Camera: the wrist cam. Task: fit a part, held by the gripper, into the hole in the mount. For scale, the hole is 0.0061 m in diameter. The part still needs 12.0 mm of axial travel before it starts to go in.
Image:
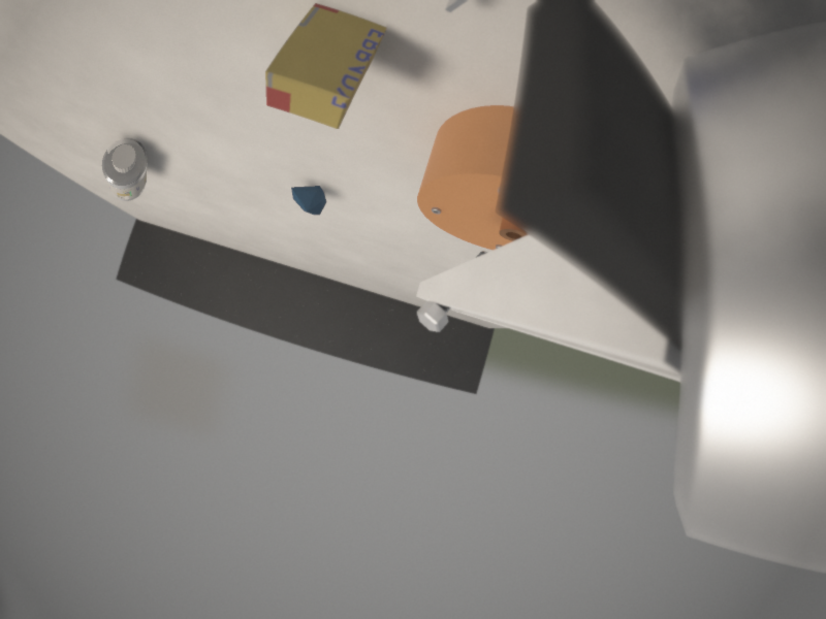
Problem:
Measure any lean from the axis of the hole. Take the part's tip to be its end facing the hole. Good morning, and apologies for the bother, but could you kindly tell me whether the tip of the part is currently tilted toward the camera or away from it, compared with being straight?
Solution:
Away
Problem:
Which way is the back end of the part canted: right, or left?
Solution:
It's canted left.
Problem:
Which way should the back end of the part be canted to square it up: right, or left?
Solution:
It should be canted right.
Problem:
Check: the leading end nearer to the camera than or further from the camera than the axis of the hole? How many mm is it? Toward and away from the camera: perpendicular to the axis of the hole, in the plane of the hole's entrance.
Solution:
nearer, 6.1 mm
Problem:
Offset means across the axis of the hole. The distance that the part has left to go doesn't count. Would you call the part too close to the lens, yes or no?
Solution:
Yes
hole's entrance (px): (513, 235)
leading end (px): (486, 256)
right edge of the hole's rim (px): (521, 237)
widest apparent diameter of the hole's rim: 17 px
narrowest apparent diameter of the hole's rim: 6 px
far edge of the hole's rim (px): (512, 238)
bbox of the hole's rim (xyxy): [505, 232, 521, 239]
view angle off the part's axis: 54 deg
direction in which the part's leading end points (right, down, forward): [0.65, -0.67, 0.35]
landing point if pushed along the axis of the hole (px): (493, 224)
